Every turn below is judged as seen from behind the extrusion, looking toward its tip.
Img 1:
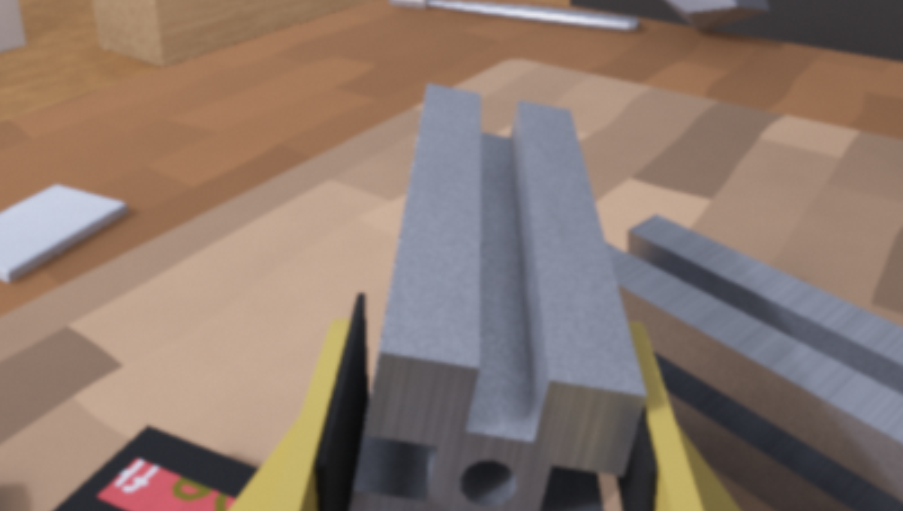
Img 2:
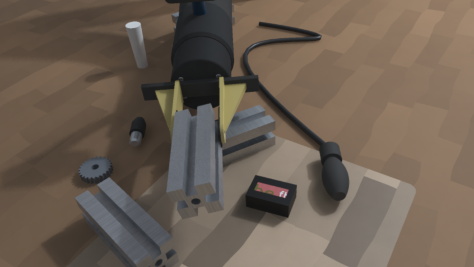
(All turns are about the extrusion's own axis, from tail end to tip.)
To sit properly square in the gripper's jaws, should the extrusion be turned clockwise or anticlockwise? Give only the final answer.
anticlockwise
